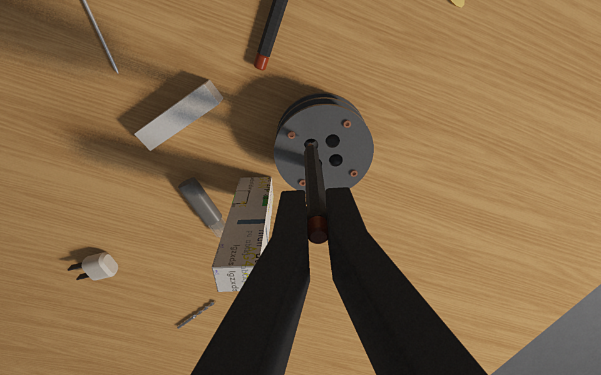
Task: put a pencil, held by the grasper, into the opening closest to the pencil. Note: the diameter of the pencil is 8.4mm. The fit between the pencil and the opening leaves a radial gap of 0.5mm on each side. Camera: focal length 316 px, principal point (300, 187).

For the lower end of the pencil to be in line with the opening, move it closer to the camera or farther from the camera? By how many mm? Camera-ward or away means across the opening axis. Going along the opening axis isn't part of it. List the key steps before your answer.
Leading end at (310, 143), opening at (311, 145)
Gap along the axis ≈ 6.5 mm
Pushed straight in, it lands at (309, 139)
Its miss has a component of 5.9 px closer to the camera
Scale that way ≈ 1.42 px/mm
Offset = 5.9 / 1.42 = 4.2 mm
Final answer: Farther, 4.2 mm
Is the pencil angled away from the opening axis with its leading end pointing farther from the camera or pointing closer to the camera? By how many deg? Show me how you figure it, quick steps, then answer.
If it were straight, the pencil would be seen about 23° from end-on
It's seen about 23° from end-on
Its rear end leans 23 - 23 = 0°
Final answer: 0°
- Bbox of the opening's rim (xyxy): [304, 138, 318, 151]
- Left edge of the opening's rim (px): (304, 145)
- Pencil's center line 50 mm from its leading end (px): (313, 182)
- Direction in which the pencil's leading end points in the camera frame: [-0.01, -0.51, 0.86]
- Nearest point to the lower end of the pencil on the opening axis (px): (311, 149)
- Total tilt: 0°
